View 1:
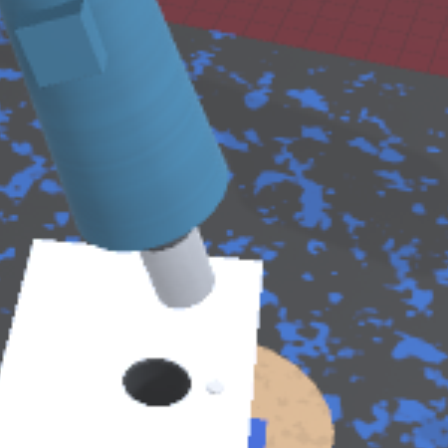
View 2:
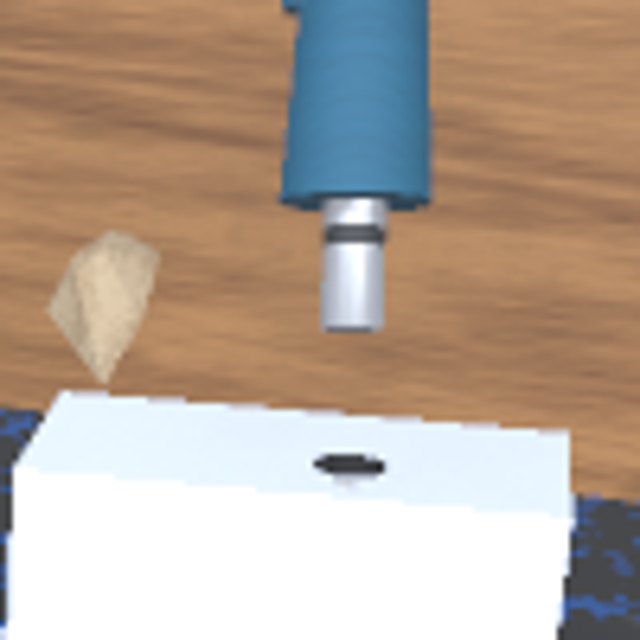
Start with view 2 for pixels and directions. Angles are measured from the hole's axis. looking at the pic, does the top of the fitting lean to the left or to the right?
left

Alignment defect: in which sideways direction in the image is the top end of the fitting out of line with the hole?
Left

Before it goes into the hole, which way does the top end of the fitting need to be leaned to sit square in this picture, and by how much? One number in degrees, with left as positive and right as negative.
-3°

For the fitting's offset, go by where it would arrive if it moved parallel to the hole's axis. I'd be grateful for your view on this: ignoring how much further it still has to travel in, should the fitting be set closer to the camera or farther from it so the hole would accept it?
farther

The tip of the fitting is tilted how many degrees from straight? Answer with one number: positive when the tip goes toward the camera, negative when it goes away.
+20°

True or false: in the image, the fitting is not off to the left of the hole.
False

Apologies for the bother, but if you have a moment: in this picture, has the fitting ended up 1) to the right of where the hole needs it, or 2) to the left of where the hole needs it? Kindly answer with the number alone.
2
